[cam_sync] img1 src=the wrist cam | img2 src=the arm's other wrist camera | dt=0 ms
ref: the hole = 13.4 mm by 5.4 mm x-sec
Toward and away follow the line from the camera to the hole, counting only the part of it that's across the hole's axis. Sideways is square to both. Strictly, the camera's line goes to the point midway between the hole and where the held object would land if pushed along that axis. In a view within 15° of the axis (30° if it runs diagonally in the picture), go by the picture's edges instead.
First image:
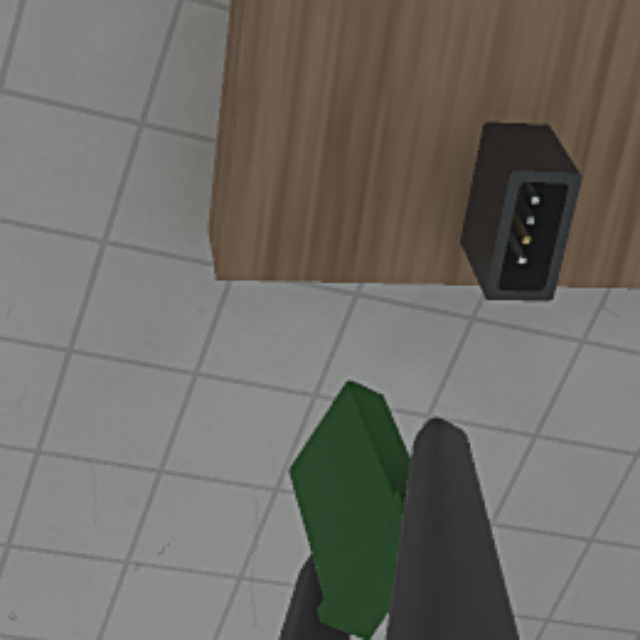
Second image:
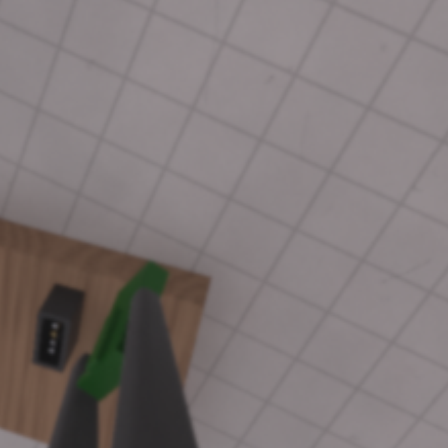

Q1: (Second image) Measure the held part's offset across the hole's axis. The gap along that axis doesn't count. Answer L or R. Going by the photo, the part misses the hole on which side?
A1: R

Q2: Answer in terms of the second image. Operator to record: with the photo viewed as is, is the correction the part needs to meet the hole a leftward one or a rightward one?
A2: Leftward

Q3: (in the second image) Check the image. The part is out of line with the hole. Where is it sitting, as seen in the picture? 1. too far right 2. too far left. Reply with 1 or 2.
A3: 1

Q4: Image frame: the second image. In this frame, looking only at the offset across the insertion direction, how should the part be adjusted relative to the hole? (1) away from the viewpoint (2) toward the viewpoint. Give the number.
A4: 1

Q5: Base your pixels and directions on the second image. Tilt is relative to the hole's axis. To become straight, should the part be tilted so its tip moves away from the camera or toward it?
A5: It should be tilted so its tip moves away from the camera.

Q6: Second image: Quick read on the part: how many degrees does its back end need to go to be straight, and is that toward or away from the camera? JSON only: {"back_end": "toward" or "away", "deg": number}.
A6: {"back_end": "toward", "deg": 8.1}

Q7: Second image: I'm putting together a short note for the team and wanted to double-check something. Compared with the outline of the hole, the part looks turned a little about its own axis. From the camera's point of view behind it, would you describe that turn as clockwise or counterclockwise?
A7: Clockwise

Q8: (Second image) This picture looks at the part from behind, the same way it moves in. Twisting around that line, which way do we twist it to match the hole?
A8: Counterclockwise.

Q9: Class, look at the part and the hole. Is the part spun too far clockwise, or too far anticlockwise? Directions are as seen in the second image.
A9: clockwise
